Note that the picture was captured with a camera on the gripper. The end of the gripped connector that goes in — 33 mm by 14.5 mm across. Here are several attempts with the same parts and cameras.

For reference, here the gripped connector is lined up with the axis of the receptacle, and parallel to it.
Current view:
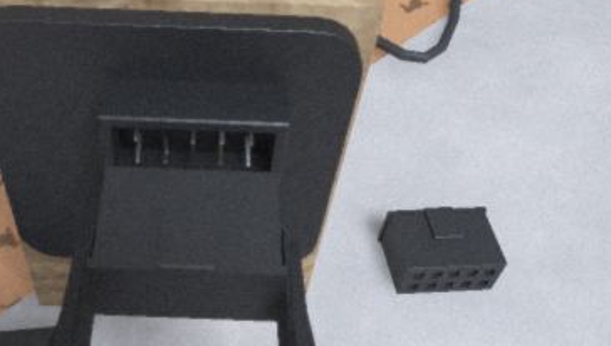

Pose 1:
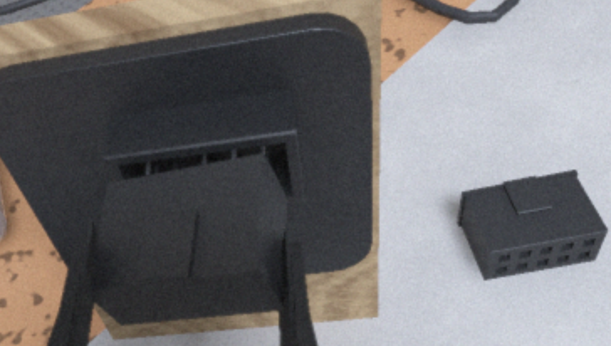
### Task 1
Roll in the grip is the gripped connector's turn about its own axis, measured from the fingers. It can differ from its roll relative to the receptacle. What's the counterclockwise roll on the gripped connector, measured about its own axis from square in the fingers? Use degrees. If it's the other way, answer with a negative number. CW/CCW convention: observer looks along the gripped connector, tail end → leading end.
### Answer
24.8
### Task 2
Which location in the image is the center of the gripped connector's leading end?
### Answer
(197, 189)
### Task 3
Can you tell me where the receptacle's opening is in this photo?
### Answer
(207, 181)
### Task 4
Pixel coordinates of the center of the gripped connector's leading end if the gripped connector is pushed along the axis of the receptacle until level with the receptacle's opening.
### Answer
(197, 174)
